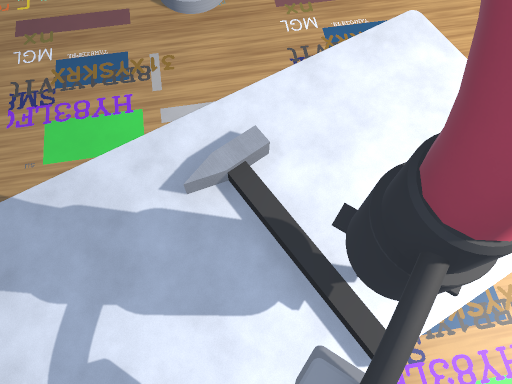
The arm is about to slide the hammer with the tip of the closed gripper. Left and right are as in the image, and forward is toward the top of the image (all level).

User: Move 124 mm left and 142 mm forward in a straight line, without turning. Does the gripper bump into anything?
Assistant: Yes.
